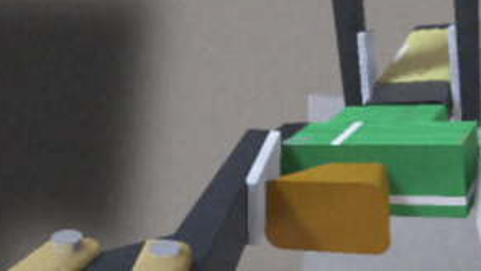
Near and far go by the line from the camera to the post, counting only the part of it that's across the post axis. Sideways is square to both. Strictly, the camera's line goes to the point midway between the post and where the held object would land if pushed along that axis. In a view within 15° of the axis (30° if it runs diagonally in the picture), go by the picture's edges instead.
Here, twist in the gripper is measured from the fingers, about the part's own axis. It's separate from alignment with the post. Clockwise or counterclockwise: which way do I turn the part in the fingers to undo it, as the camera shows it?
clockwise

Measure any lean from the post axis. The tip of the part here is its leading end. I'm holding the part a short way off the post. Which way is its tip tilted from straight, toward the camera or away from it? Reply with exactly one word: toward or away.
toward

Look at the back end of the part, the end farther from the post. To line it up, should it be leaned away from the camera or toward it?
Toward it

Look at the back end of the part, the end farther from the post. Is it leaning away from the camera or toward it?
Away

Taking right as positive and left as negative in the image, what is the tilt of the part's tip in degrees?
8°
